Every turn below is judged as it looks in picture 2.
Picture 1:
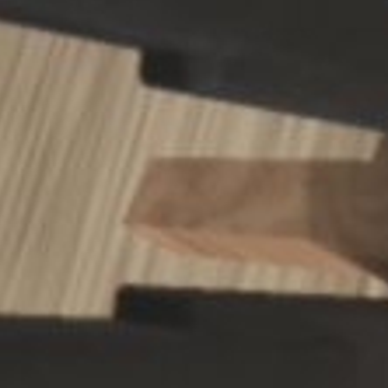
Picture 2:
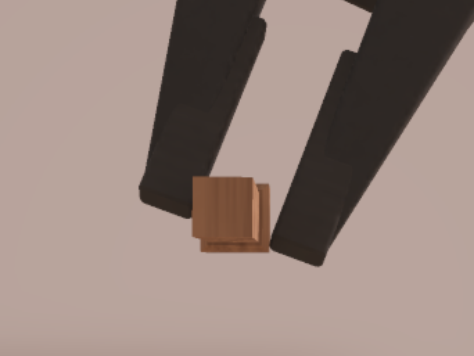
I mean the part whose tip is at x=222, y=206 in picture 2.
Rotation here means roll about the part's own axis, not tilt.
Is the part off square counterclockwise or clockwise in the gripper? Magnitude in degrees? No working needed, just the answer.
Counterclockwise, 20°

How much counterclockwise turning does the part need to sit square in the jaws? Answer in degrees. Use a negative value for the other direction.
-20
